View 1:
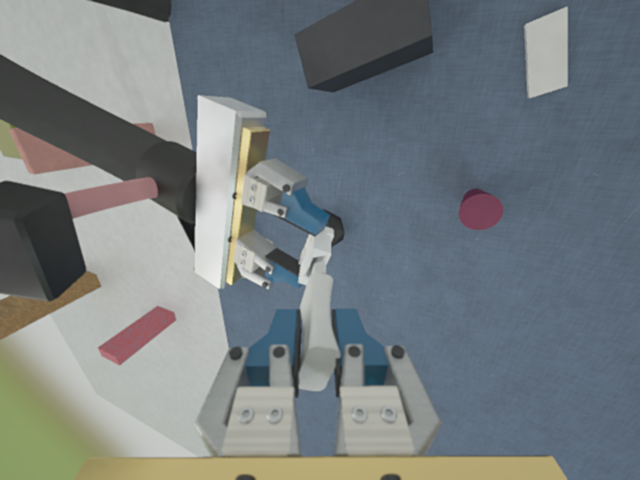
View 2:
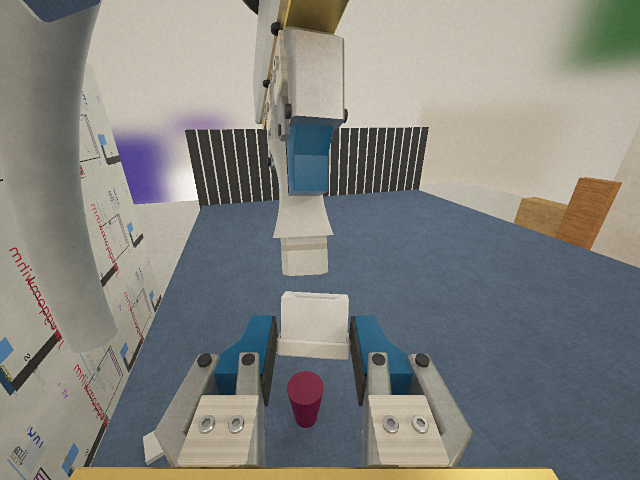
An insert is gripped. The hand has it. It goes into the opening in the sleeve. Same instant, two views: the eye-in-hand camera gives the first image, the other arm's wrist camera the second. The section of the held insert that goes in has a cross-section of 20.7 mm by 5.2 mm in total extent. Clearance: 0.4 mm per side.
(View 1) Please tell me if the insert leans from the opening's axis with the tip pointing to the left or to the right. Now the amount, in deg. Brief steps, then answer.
Tip at (315, 273)
50 mm back along its center line: (316, 352)
If it were straight, that would be at (309, 358)
The difference has a component of 6.3 px to the right
At about 2.55 px/mm, that's 6.3 / 2.55 = 2.5 mm
Its tail end leans asin(2.5 / 50) = 3° that way, so its tip points to the left
Answer: left, 3 degrees

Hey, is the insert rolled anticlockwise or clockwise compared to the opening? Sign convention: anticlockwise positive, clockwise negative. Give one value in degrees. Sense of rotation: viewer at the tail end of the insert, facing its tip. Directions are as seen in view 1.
5

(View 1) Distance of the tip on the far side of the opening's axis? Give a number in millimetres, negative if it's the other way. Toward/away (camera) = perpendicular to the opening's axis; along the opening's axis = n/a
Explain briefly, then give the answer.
View 1: tip at (315, 273), opening at (314, 268)
View 2: tip at (305, 274), opening at (315, 296)
Let g be the gap along the axis, d the offset away from view 1's camera, and s the offset to the right in view 1
s ≈ 1.2 mm
In view 1 it looks 2.7 mm out along the axis: 0.66 g + 0.76 d = 2.7
In view 2 it looks 9.2 mm out along the axis: 0.97 g + 0.06 d + 0.25 s = 9.2
Solving: g = 9.5 mm, d = -4.7 mm
Answer: -4.7
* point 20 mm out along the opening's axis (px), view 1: (312, 293)
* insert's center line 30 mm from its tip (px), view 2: (301, 206)
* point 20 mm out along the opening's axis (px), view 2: (317, 251)
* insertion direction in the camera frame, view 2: [-0.04, 1.00, 0.06]
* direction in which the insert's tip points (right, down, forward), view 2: [0.05, 1.00, 0.02]
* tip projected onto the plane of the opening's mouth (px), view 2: (304, 295)
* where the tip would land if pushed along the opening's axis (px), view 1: (316, 262)
